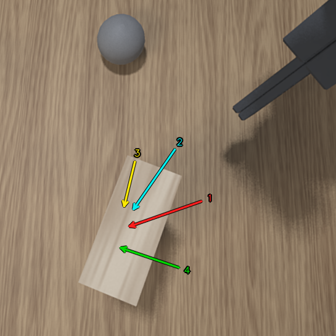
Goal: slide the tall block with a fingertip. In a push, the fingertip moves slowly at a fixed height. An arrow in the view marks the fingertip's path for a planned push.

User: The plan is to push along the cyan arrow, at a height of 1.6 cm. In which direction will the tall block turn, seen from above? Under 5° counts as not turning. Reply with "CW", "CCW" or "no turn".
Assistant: no turn

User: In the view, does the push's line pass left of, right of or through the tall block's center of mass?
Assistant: Through it

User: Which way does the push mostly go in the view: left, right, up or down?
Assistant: down

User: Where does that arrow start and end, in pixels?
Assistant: From (174, 149) to (133, 209)
